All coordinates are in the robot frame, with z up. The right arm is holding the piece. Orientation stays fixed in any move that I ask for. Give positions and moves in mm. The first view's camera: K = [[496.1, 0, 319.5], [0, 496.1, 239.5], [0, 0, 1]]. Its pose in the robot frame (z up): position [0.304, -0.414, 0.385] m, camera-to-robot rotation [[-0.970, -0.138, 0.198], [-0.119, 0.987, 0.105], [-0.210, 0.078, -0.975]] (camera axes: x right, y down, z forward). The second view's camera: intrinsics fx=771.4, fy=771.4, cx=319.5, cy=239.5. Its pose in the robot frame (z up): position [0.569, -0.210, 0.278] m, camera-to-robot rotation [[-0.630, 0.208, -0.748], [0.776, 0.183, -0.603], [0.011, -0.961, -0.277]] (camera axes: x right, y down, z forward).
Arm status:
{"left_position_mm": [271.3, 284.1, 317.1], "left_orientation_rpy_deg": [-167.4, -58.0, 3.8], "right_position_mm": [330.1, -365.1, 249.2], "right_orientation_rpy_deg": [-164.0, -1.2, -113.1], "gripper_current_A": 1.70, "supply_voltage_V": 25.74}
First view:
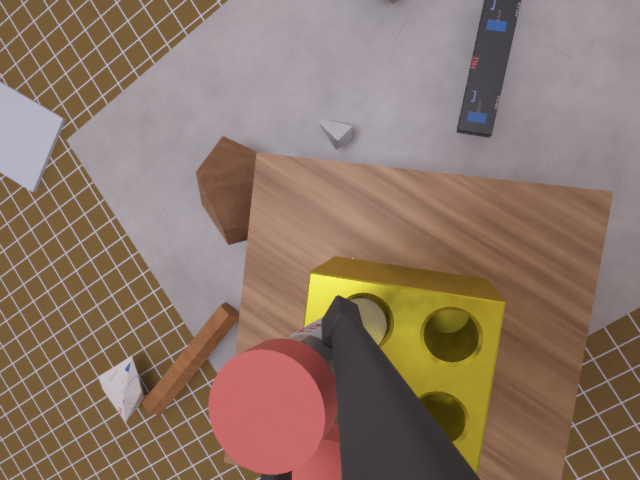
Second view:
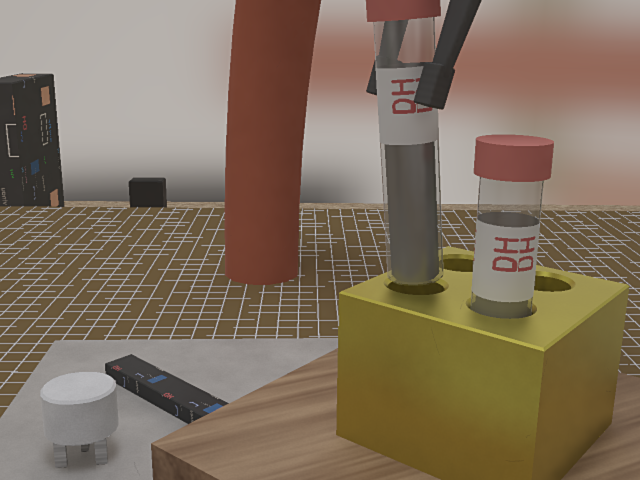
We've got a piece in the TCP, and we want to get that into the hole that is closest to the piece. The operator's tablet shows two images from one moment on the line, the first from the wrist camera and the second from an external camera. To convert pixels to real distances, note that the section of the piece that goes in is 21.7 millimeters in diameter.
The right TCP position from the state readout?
[330.1, -365.1, 249.2]

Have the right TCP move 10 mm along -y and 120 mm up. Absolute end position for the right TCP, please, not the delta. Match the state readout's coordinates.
[330.1, -375.1, 369.2]

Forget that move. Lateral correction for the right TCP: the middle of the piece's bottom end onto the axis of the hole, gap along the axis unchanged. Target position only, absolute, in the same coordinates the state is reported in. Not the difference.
[329.2, -365.2, 249.2]
